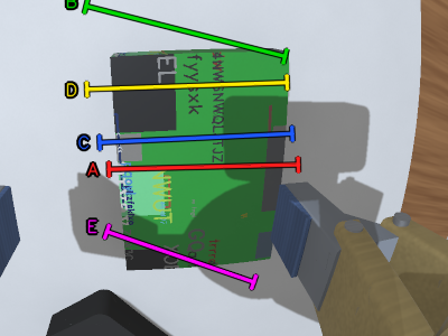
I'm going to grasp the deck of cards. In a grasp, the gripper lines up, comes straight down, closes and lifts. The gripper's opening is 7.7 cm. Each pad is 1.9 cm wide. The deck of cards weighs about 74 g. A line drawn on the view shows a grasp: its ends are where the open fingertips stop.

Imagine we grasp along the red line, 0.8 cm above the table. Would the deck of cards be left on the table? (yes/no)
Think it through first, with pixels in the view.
Open fingertips: (108, 169) and (298, 164)
Way in: clear.
The fingers overlap it by 0.9 cm from their tips.
Width at the pads: 6.1 cm
Once gripped, the pads press on it head-on.
Weight: about 74 g
Center of mass: (200, 164), 0.2 cm horizontally from the middle of where it's gripped
The pads can hold that.
Answer: no
